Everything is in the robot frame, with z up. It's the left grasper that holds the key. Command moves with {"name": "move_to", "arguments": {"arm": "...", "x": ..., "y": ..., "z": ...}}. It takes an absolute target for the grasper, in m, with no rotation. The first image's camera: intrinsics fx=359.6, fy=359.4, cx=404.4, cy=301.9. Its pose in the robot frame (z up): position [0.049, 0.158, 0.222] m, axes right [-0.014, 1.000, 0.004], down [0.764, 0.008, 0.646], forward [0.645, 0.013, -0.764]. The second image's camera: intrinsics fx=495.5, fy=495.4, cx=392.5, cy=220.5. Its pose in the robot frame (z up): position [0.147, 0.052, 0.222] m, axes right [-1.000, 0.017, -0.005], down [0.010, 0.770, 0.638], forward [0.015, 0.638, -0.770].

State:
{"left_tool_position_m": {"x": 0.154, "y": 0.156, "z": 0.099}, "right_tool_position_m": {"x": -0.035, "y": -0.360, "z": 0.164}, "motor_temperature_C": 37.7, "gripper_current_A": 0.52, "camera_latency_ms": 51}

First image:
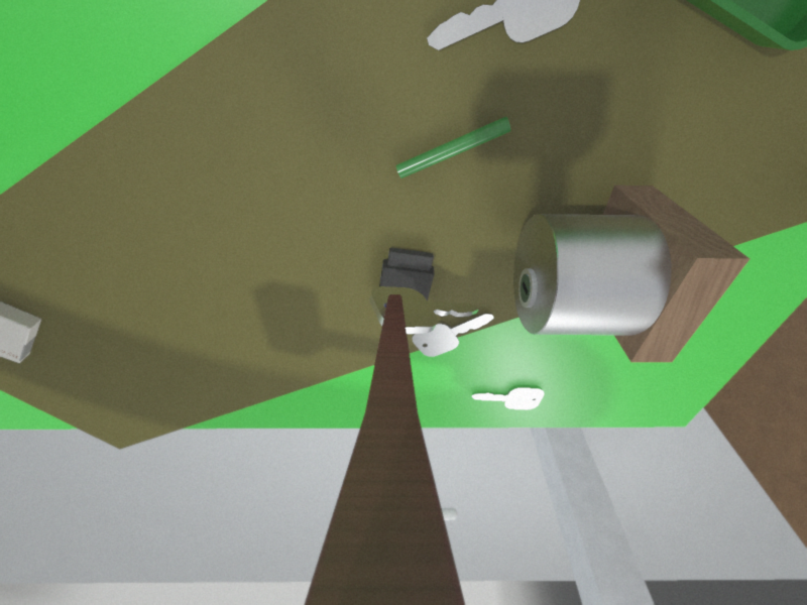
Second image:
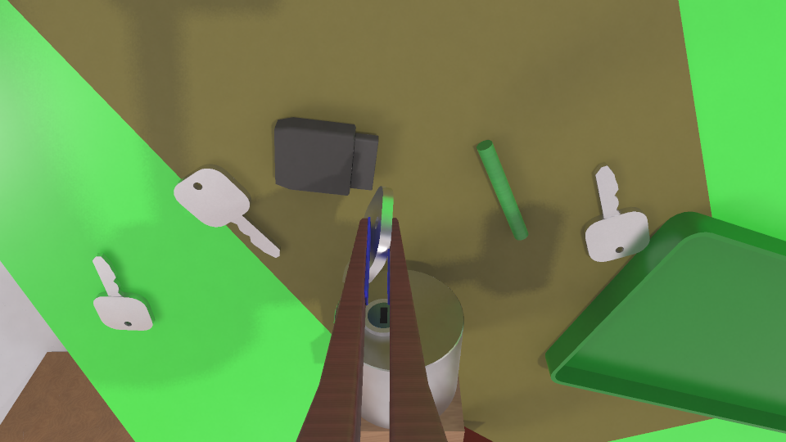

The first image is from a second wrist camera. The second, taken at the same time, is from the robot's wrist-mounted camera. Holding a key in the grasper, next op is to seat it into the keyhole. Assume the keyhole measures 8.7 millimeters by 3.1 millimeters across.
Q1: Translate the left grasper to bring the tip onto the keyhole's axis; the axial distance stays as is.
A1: {"name": "move_to", "arguments": {"arm": "left", "x": 0.139, "y": 0.156, "z": 0.100}}

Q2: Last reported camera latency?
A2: 51 ms
